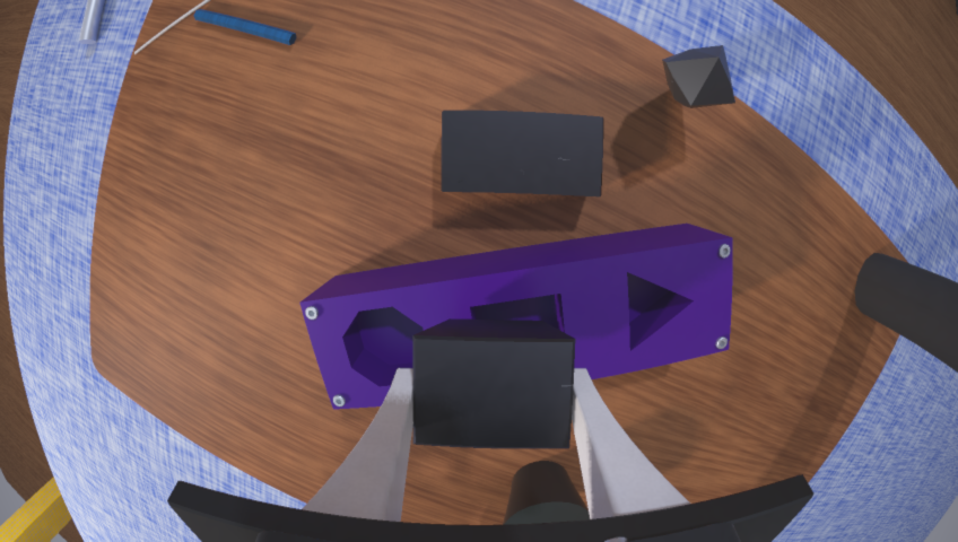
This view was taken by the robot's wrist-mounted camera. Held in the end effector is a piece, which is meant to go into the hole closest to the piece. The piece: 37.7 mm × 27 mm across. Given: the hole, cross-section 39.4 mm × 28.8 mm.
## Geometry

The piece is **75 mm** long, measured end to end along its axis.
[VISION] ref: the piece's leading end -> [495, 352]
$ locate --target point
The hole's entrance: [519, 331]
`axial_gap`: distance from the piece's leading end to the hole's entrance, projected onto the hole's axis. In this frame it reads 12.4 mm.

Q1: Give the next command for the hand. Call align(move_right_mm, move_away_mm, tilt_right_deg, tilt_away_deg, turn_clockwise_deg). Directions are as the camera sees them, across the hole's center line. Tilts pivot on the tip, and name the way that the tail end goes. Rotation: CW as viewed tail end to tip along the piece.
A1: align(11.3, -2.9, -1, 18, -10)
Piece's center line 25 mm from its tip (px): [494, 361]
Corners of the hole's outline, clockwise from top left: [469, 306], [560, 293], [566, 353], [480, 366]
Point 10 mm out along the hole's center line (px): [521, 340]
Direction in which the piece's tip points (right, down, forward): [0.05, 0.06, 1.00]
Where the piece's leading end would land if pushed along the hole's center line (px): [494, 340]
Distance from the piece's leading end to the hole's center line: 11.7 mm
